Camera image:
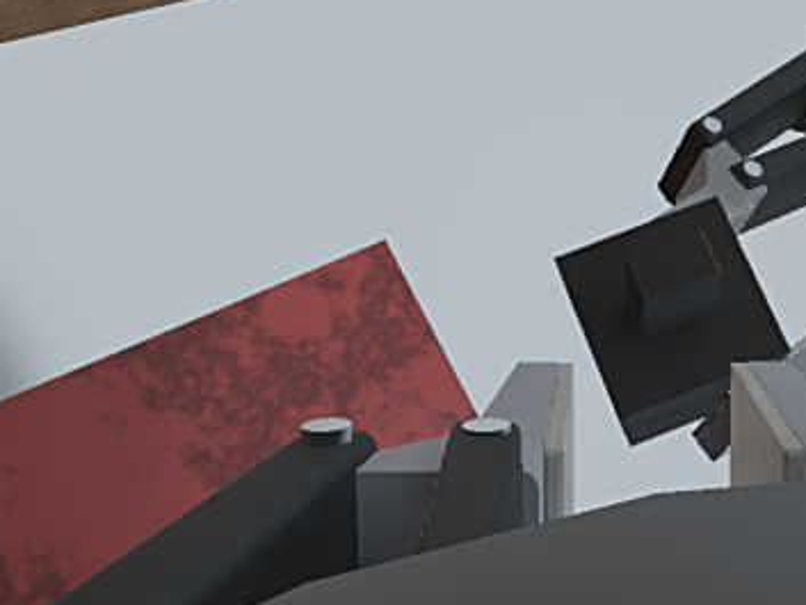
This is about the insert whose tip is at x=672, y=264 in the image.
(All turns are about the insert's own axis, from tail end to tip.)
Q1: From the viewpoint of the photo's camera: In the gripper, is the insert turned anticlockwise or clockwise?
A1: clockwise
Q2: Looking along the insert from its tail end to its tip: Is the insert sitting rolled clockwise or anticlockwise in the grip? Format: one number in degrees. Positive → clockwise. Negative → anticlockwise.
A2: -15.9
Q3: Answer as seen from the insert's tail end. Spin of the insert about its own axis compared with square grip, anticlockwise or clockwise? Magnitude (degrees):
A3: 15.9° anticlockwise
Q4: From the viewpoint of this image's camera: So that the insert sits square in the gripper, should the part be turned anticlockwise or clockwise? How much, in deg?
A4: 15.9° anticlockwise
